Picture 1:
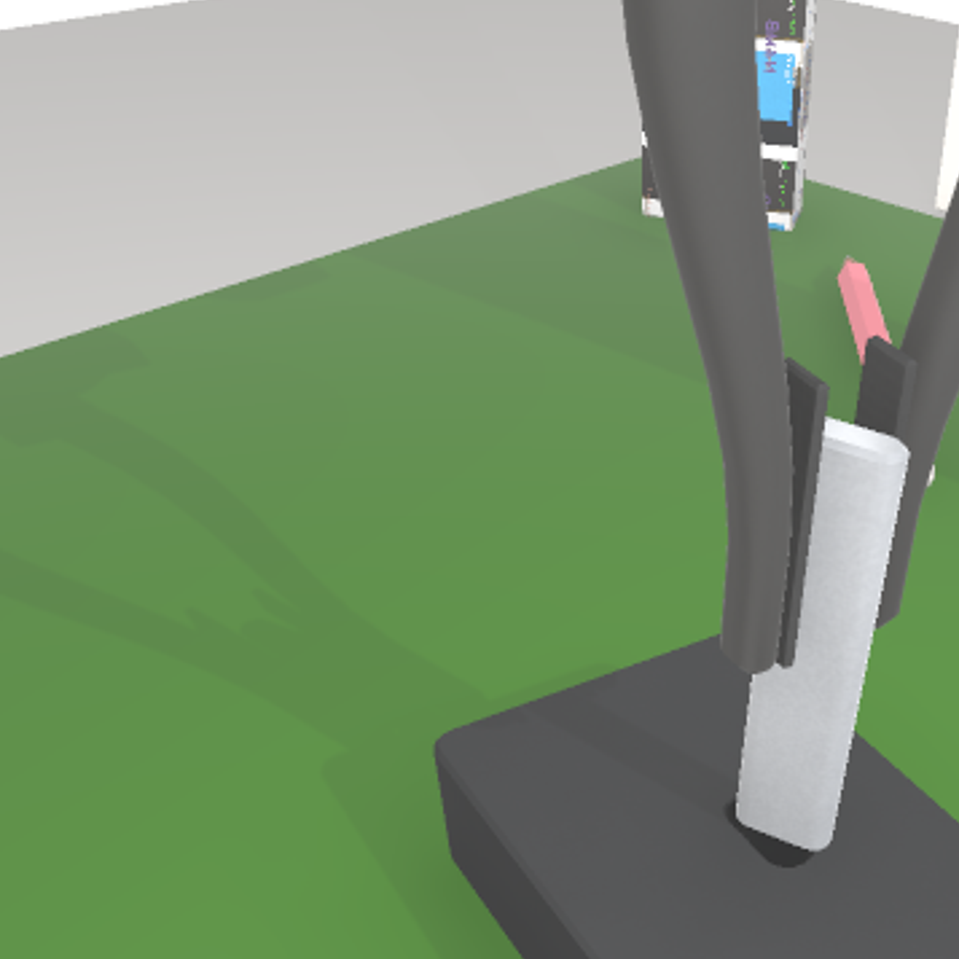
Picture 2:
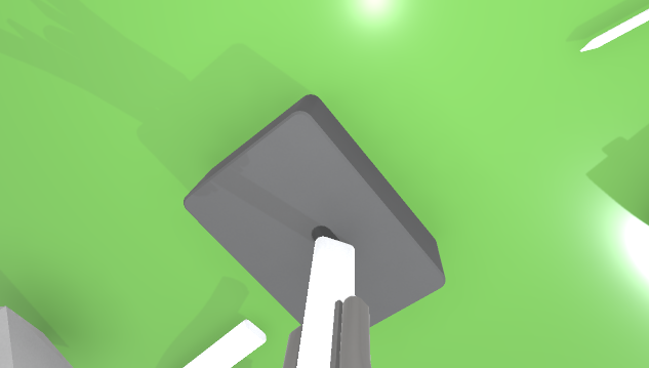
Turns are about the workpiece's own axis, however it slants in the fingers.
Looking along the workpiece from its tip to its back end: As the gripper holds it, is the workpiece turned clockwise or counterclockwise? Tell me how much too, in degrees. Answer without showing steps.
Clockwise, 31°
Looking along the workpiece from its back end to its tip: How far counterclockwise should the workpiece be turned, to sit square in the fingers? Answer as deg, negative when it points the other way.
-31
